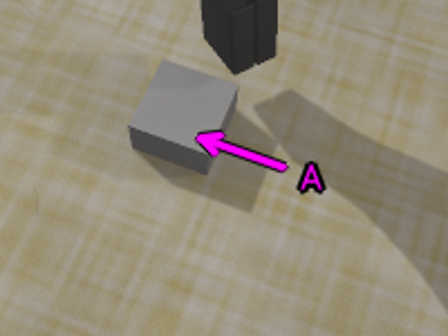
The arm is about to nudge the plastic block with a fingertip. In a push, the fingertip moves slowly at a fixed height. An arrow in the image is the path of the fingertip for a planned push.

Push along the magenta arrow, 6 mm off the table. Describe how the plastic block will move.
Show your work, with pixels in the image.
The push goes from (283, 167) to (200, 138).
In the image, it goes mostly left.
The center of mass is at (184, 117).
The push's line passes below the center of mass.
Pushing left, below the center of mass, turns it clockwise.
Answer: It slides, and turns clockwise by about 25° (seen from above).
